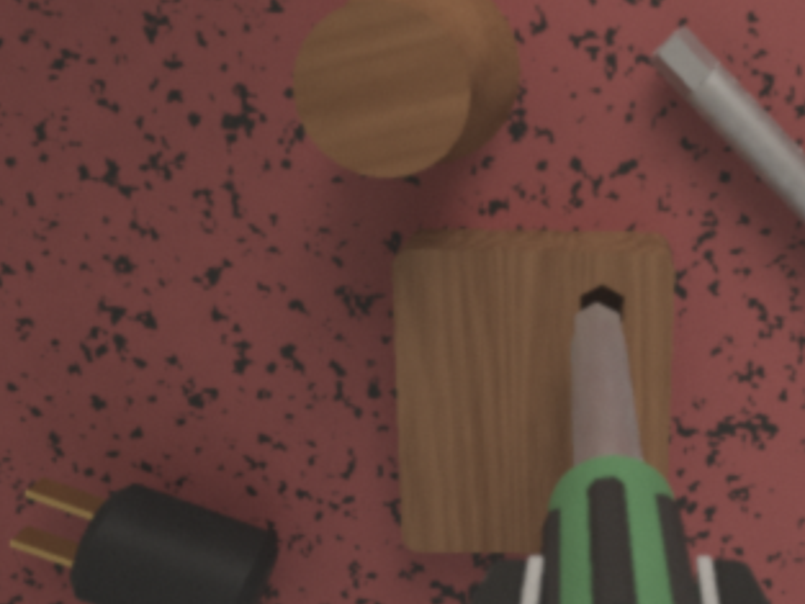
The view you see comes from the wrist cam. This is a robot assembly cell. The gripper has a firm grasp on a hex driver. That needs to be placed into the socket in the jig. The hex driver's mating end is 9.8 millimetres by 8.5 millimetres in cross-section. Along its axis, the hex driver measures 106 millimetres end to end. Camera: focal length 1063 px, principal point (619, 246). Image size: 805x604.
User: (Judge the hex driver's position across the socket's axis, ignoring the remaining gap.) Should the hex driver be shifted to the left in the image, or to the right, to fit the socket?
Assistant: It should be shifted to the right.
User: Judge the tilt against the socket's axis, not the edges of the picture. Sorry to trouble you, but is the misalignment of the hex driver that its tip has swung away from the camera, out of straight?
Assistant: No
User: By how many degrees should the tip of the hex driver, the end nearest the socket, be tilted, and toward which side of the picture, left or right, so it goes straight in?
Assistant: 2° to the right
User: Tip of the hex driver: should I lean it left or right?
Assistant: Right.
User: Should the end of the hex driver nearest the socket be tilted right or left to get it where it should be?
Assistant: right
